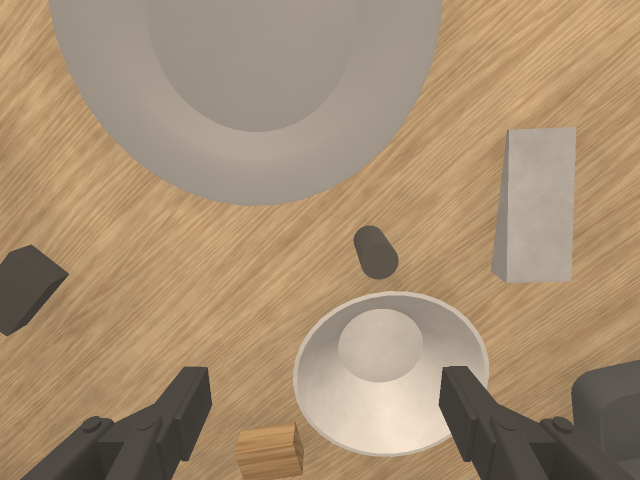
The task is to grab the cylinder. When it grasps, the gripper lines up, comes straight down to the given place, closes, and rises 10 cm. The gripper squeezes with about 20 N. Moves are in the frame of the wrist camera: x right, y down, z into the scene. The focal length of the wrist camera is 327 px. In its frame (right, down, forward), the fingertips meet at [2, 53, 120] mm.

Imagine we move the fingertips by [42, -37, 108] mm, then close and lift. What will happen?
The fingers miss it, and close on air.

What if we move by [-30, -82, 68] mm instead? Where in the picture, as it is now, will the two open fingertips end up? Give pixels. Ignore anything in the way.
[198, 191] and [344, 190]

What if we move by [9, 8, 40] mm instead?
[256, 365] and [428, 365]

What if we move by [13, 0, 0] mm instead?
[245, 386] and [474, 385]
